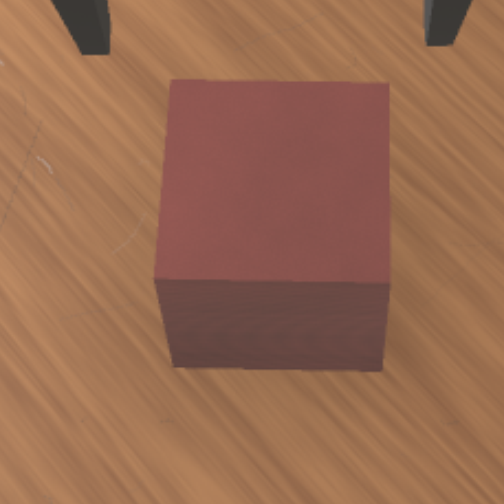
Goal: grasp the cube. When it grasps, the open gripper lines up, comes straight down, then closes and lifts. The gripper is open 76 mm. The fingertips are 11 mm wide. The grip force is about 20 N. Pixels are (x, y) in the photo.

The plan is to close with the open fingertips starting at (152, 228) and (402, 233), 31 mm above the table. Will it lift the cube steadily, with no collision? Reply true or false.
true
